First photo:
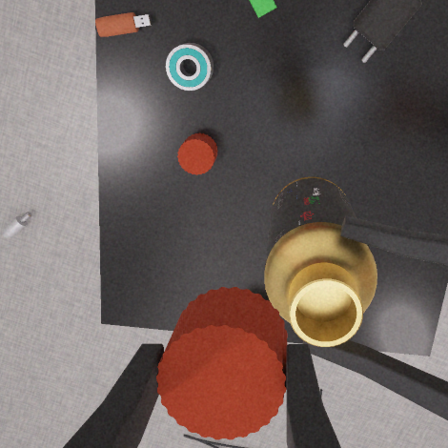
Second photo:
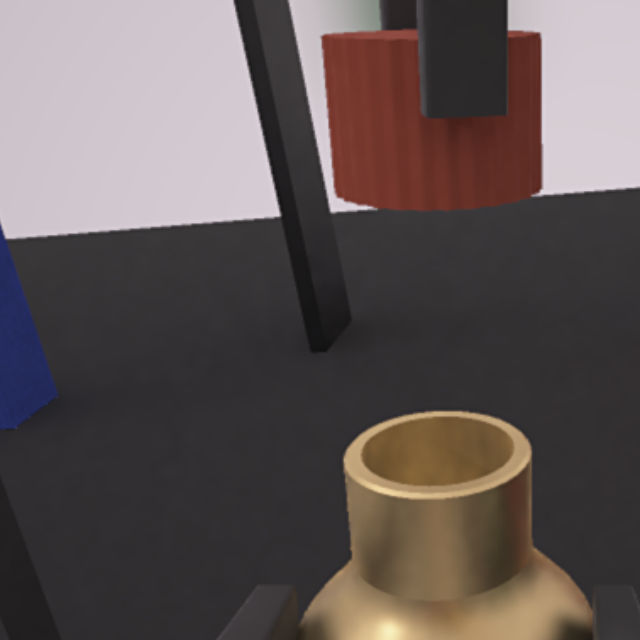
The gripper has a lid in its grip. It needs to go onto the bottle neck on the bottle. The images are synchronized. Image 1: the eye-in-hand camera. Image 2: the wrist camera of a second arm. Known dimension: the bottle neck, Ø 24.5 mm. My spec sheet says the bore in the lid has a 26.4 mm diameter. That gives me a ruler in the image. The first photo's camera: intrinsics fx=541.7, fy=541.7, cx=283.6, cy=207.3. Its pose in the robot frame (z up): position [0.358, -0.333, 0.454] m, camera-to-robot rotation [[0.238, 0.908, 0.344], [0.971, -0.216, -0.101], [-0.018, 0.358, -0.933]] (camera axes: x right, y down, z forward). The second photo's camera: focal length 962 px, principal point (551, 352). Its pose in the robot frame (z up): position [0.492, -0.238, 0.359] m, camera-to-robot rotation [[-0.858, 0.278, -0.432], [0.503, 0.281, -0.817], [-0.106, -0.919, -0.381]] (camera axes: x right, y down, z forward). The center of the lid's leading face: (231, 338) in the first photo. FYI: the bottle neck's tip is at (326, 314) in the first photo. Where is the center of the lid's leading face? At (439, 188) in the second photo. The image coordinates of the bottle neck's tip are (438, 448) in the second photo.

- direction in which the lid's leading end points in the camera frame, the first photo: [0.02, -0.26, 0.97]
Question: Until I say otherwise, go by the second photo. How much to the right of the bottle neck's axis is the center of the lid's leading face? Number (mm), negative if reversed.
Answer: 2
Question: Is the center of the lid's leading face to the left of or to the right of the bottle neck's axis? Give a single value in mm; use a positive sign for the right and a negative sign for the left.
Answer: 2
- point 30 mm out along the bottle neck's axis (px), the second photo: (427, 225)
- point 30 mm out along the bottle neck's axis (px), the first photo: (333, 363)
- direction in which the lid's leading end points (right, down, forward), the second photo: [0.00, 0.94, 0.35]
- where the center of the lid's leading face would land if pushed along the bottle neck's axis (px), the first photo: (240, 295)
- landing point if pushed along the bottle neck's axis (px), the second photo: (447, 366)
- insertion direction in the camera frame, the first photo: [0.01, -0.26, 0.97]
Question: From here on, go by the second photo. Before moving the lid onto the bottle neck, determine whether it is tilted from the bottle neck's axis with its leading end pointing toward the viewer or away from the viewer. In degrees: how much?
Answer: toward, 1°
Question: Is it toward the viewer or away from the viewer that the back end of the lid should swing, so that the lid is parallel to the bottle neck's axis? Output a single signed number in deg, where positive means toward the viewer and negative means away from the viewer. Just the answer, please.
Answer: 1
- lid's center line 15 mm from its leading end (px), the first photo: (224, 368)
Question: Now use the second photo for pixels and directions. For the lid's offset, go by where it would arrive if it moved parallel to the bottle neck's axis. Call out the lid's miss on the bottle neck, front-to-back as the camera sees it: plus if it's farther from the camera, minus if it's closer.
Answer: +29 mm
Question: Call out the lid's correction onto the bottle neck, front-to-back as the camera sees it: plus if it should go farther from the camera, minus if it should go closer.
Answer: -29 mm
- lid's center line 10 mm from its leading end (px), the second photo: (436, 119)
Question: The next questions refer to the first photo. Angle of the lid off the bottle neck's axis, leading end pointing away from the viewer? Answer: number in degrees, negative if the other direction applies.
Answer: 0
